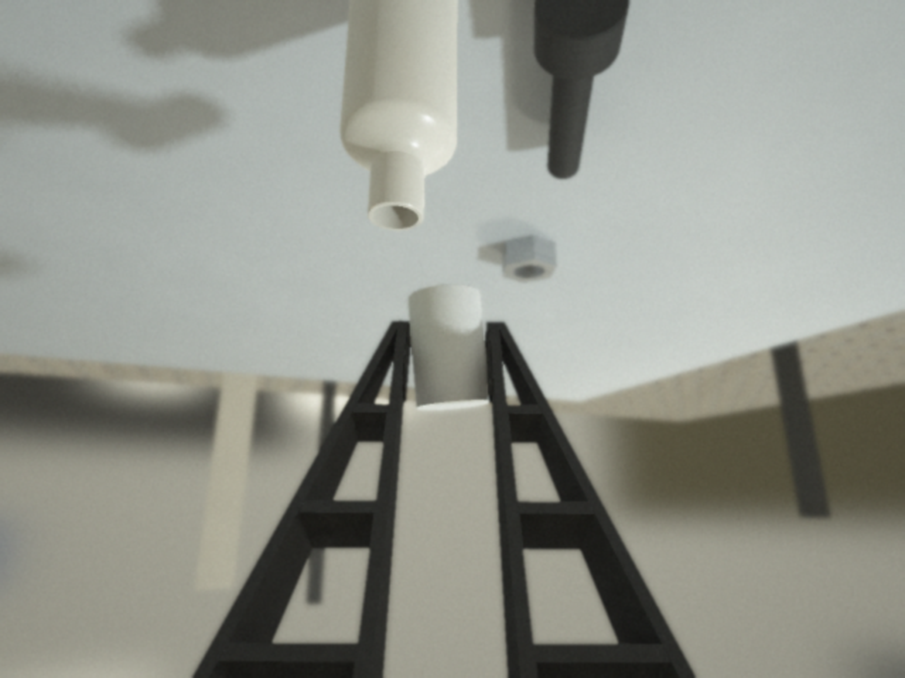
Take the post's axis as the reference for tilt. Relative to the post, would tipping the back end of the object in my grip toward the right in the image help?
No
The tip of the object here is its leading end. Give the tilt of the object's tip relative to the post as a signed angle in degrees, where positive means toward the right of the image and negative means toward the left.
-6°
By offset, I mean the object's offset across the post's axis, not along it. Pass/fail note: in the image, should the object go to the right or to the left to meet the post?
To the left
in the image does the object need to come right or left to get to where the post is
left
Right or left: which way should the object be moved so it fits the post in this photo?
left
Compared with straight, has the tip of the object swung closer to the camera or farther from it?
closer
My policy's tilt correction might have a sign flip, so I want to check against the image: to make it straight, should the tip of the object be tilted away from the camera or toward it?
The tip should be tilted away from the camera.
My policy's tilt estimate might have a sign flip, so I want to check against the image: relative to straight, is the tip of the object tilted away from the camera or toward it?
The tip is tilted toward the camera.
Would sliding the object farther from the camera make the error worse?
Yes
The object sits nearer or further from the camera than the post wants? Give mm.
Further, 22.5 mm.
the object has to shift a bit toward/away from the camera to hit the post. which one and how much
toward, 22.5 mm
